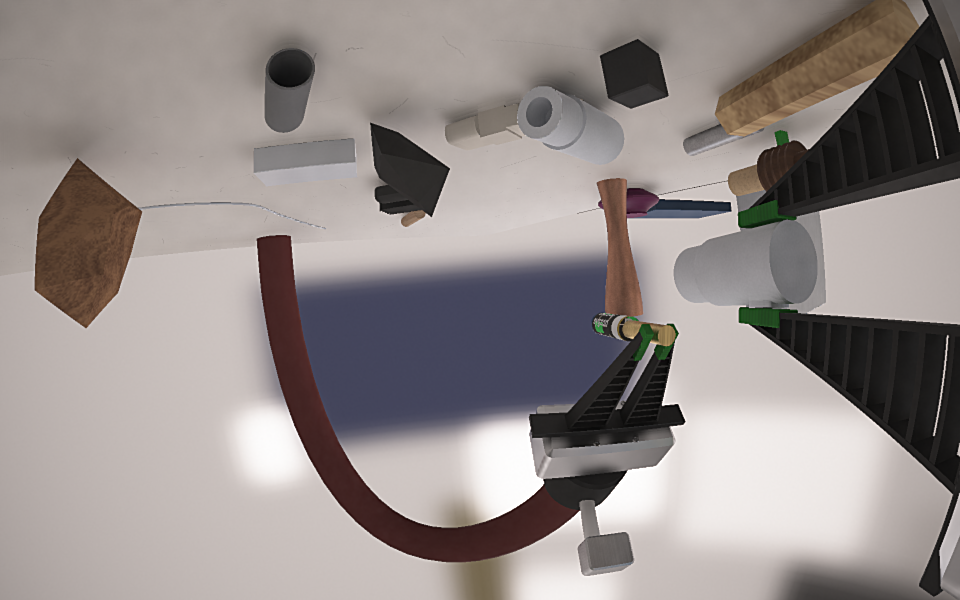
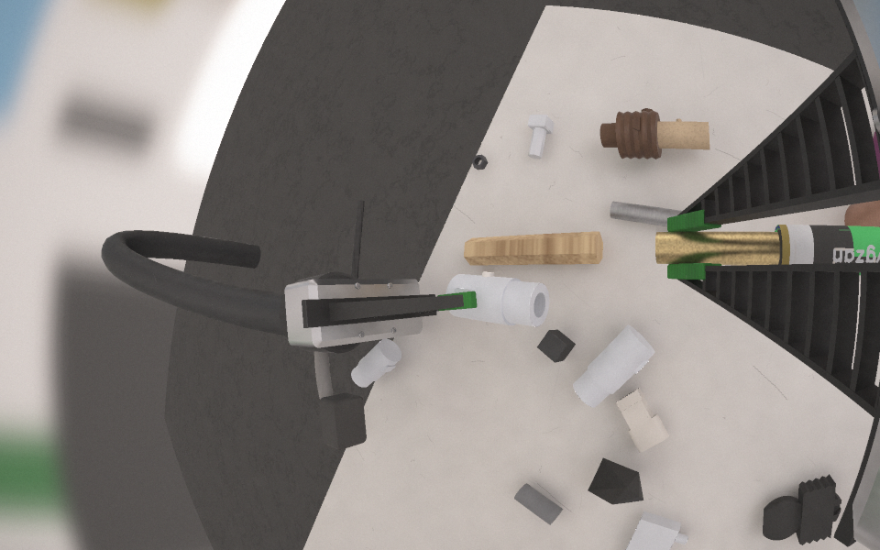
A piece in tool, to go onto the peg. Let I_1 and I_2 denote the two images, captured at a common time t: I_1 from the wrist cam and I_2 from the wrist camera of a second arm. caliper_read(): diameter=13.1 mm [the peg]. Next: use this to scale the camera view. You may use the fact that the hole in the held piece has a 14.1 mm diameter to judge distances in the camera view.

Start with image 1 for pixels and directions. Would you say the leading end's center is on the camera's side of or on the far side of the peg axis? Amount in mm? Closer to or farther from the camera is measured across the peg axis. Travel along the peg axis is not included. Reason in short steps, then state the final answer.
Image 1: leading end at (695, 275), peg at (666, 335)
Image 2: leading end at (539, 305), peg at (657, 247)
Let g be the gap along the axis, d the offset away from image 1's camera, and s the offset downward in image 1
s ≈ -32.2 mm
In image 1 it looks 8.3 mm out along the axis: 0.54 g + 0.84 d + 0.09 s = 8.3
In image 2 it looks 65.0 mm out along the axis: 0.99 g + 0.13 s = 65.0
Solving: g = 69.9 mm, d = -31.6 mm
Answer: camera's side, 31.6 mm

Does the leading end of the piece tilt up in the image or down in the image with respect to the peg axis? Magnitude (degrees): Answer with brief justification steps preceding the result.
Leading end at (695, 275)
50 mm back along its center line: (777, 263)
If it were straight, that would be at (774, 270)
The difference has a component of 7.5 px up in the image
At about 2.9 px/mm, that's 7.5 / 2.9 = 2.6 mm
Its back end leans asin(2.6 / 50) = 3° that way, so its leading end points down in the image
Answer: down, 3°

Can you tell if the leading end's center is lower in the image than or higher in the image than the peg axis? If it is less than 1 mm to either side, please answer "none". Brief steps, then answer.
Leading end at (695, 275), peg at (666, 335)
Gap along the axis ≈ 69.9 mm
Pushed straight on, it lands at (627, 279)
Its miss has a component of 53.5 px up in the image
Scale that way ≈ 1.66 px/mm
Offset = 53.5 / 1.66 = 32.2 mm
Answer: higher

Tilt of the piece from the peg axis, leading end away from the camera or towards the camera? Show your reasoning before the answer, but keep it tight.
Leading end at (695, 275)
50 mm back along its center line: (777, 263)
If it were straight, that would be at (774, 270)
The difference has a component of 3.3 px away from the camera
At about 1.87 px/mm, that's 3.3 / 1.87 = 1.8 mm
Its back end leans asin(1.8 / 50) = 2° that way, so its leading end points towards the camera
Answer: towards
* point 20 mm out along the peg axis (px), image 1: (684, 339)
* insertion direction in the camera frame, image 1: [-0.11, -0.02, 0.99]
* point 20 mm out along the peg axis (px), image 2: (612, 247)
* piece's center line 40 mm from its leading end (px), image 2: (482, 298)
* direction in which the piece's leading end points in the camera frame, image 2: [0.73, 0.06, -0.68]
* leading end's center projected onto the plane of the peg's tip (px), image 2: (664, 312)

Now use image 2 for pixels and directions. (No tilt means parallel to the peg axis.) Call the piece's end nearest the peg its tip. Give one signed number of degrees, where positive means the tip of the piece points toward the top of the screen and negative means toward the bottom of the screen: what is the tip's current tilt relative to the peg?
-2

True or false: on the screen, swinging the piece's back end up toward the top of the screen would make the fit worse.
True

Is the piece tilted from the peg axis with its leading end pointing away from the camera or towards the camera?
towards

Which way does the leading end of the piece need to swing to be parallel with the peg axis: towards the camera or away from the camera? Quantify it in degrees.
away, 3°
